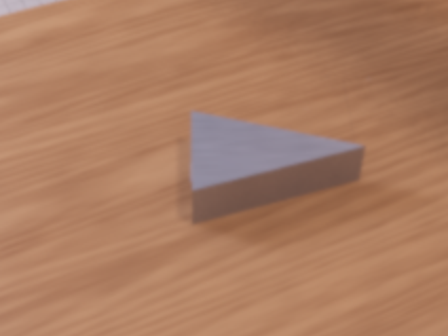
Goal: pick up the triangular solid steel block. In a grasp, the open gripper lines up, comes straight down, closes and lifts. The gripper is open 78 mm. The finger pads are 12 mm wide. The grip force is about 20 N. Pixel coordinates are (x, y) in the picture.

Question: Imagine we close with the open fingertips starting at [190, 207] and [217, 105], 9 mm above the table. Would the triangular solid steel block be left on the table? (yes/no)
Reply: yes
